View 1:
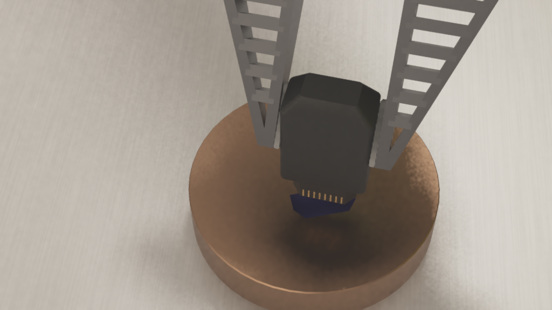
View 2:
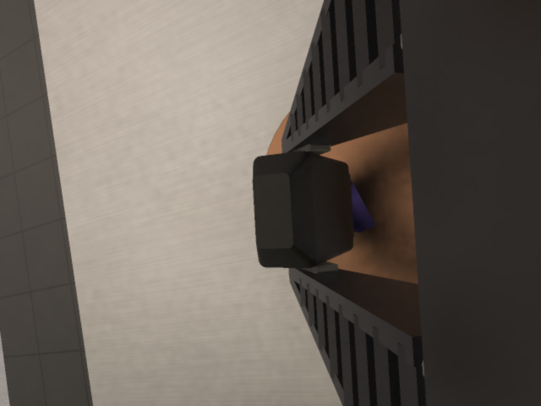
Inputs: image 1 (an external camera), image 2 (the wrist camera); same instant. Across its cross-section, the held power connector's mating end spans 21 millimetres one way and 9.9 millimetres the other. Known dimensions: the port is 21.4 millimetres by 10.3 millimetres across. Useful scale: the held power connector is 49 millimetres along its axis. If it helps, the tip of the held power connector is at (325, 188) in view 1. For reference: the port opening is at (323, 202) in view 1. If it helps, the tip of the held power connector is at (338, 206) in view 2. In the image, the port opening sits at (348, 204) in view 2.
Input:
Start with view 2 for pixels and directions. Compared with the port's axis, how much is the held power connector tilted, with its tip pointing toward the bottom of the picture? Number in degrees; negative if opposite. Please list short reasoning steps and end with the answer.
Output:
Tip at (338, 206)
30 mm back along its center line: (304, 208)
If it were straight, that would be at (304, 208)
The difference has a component of 0.5 px toward the bottom of the picture
At about 3.72 px/mm, that's 0.5 / 3.72 = 0.1 mm
Its back end leans asin(0.1 / 30) = 0° that way
=> 0
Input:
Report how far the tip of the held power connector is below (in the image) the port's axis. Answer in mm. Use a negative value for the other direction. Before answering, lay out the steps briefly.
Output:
Tip at (338, 206), port at (348, 204)
Gap along the axis ≈ 9.6 mm
Pushed straight in, it lands at (346, 206)
Its miss has a component of 1.1 px toward the bottom of the picture
Scale that way ≈ 2.79 px/mm
Offset = 1.1 / 2.79 = 0.4 mm
=> 0.4
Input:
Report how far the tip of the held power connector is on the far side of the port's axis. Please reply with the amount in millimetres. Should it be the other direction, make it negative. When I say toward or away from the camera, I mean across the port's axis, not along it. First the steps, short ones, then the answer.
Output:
View 2: tip at (338, 206), port at (348, 204)
View 1: tip at (325, 188), port at (323, 202)
Let g be the gap along the axis, d the offset away from view 2's camera, and s the offset downward in view 2
s ≈ 0.4 mm
In view 2 it looks 3.4 mm out along the axis: 0.27 g + 0.96 d = 3.4
In view 1 it looks 4.5 mm out along the axis: 0.56 g - 0.82 d - 0.15 s = 4.5
Solving: g = 9.4 mm, d = 0.9 mm
=> 0.9
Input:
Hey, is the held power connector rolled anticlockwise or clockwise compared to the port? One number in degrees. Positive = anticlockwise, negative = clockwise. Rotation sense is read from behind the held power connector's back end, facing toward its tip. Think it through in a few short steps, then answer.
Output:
Across its tip, its midline runs from (336, 175) to (340, 237)
Matched to the port, that would run from (323, 179) to (353, 234)
So it's rolled about 25° clockwise
=> -25
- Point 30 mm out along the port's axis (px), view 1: (326, 148)
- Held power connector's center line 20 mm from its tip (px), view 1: (327, 151)
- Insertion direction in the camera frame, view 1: [0.01, 0.59, 0.80]
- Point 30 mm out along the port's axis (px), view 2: (319, 206)
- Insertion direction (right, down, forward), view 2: [0.44, 0.00, 0.90]
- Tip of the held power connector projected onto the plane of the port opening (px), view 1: (324, 204)
